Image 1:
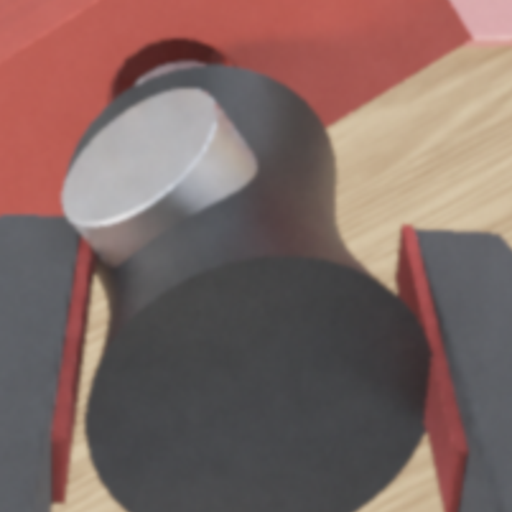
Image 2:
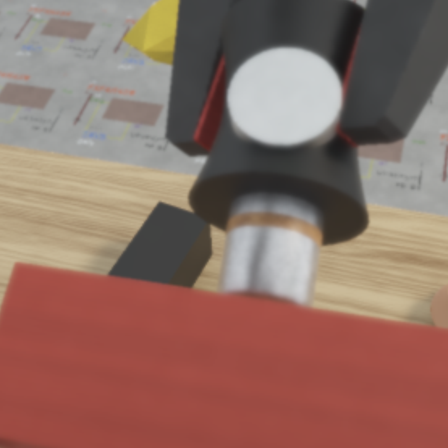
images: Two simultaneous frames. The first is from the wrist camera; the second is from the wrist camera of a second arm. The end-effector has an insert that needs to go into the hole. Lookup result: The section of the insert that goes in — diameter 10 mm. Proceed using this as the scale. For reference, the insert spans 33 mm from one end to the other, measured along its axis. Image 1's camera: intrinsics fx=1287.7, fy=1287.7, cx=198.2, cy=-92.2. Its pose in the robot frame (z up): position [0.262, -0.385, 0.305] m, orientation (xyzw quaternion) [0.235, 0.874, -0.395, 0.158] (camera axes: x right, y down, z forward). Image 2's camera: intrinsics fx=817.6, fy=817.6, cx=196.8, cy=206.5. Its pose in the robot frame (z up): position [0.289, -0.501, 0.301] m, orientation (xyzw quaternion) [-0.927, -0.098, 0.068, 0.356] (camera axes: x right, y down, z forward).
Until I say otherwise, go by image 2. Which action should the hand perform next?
Tilt the insert's rear end 2 deg away from the camera, pivoting on its tip. Then slide it straight in.

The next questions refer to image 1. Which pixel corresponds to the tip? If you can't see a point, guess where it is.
(181, 117)

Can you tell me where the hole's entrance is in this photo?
(176, 97)

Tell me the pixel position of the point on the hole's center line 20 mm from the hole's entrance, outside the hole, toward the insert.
(214, 252)

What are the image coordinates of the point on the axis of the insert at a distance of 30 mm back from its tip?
(253, 372)

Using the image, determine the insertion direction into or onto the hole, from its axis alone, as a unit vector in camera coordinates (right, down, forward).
[-0.14, -0.38, 0.91]

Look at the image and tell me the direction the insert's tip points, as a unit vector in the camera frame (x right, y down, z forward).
[-0.15, -0.33, 0.93]

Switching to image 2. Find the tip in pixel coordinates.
(263, 307)

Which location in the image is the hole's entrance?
(258, 334)

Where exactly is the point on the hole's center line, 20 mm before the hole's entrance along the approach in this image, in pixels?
(289, 163)

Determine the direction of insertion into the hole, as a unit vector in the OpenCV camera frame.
[-0.20, 0.89, -0.41]

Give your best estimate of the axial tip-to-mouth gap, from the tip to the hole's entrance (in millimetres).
3.0 mm

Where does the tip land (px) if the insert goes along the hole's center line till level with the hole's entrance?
(258, 334)

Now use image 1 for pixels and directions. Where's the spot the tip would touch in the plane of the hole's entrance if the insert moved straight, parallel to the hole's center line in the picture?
(177, 97)
